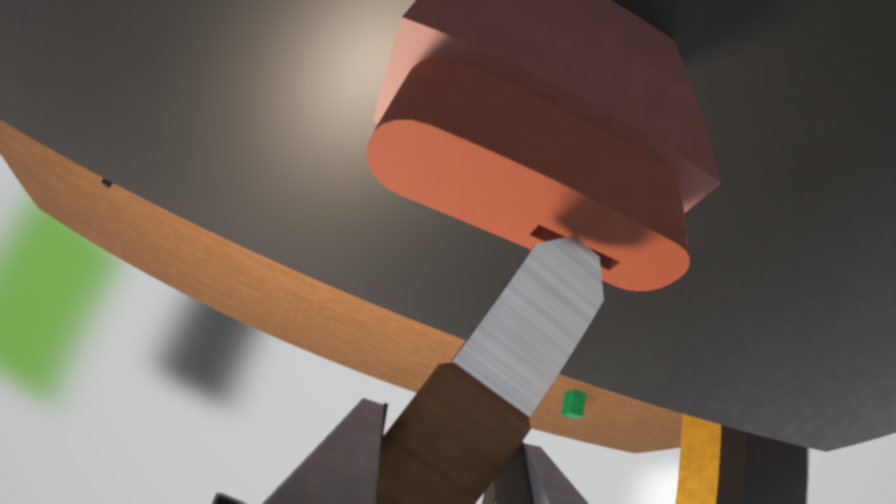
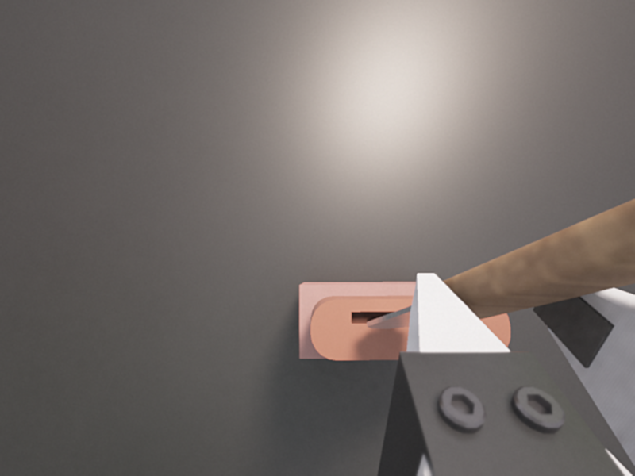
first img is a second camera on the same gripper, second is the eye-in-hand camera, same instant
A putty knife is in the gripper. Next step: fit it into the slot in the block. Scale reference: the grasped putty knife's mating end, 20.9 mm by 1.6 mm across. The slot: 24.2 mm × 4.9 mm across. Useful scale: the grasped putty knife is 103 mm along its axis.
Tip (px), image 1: (586, 246)
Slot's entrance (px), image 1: (576, 248)
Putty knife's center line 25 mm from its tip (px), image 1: (530, 333)
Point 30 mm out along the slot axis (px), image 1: (563, 365)
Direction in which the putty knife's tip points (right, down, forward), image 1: [0.59, -0.75, 0.28]
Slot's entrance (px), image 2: (380, 317)
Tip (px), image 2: (380, 327)
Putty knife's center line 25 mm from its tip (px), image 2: (417, 316)
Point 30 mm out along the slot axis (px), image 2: (400, 329)
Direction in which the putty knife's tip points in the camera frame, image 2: [-0.32, 0.41, 0.85]
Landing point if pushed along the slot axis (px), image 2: (379, 327)
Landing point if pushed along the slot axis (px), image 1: (586, 241)

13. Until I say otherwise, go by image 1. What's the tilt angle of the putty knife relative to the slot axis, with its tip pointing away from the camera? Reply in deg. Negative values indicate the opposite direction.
-5.7

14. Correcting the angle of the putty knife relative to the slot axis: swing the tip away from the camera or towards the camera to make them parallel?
Away

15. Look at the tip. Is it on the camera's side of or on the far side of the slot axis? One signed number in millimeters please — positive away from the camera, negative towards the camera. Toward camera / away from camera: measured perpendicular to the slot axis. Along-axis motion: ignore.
-3.2

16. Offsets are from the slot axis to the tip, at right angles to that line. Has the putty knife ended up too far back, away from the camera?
No

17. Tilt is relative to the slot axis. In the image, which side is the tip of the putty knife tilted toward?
Right

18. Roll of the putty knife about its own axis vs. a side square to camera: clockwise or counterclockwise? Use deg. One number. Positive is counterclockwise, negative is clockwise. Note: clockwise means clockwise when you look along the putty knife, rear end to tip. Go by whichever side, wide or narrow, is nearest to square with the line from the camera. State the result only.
-17.0

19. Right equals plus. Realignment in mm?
-2.3 mm

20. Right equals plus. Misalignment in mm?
2.3 mm

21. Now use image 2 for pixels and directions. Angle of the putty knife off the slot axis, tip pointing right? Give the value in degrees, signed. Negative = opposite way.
-17.8
